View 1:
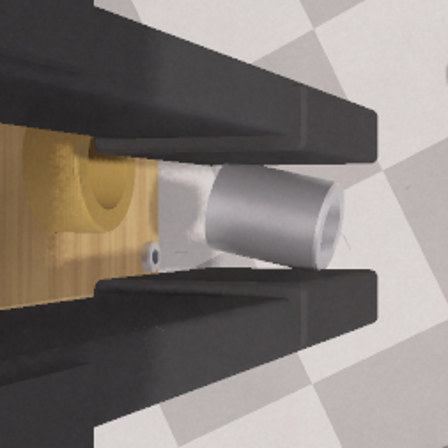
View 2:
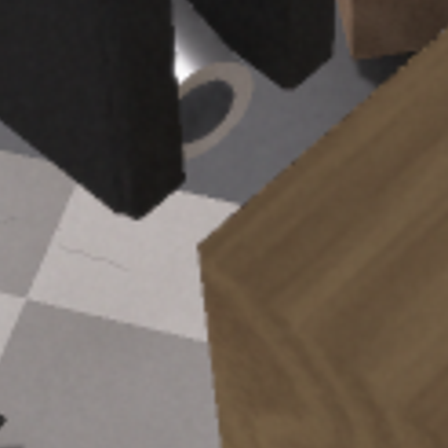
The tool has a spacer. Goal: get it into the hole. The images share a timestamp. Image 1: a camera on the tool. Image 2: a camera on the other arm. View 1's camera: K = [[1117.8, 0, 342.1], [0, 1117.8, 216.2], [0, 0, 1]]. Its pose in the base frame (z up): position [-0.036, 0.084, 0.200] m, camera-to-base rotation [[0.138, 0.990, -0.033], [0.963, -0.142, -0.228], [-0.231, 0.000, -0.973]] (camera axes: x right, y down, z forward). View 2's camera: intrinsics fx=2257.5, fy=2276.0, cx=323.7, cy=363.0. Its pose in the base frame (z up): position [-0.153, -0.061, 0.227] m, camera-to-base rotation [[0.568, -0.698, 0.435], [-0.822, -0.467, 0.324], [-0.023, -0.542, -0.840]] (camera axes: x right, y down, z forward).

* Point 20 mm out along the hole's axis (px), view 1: (243, 162)
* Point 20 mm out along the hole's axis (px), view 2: (138, 131)
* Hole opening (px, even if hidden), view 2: (285, 242)
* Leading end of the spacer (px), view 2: (199, 112)

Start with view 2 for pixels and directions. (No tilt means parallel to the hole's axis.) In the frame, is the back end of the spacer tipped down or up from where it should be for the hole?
up

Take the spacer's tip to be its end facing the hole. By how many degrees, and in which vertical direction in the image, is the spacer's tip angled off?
11° down
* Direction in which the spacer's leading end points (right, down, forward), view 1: [-0.95, -0.21, 0.24]
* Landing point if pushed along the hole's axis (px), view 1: (108, 204)
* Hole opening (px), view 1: (108, 164)

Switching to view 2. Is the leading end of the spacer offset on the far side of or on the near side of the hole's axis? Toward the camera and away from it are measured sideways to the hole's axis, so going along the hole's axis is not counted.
Far side

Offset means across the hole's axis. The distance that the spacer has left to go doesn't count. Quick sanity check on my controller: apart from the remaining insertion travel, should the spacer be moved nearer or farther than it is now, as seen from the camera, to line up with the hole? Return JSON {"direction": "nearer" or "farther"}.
{"direction": "nearer"}
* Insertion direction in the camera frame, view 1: [-0.97, 0.00, 0.23]
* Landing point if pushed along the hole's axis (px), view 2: (327, 206)
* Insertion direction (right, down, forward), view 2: [0.73, 0.56, -0.38]
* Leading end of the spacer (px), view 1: (223, 204)
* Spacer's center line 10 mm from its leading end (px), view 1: (291, 219)

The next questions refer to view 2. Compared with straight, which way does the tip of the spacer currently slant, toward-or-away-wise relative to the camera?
Toward the camera

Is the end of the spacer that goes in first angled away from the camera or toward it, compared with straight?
toward
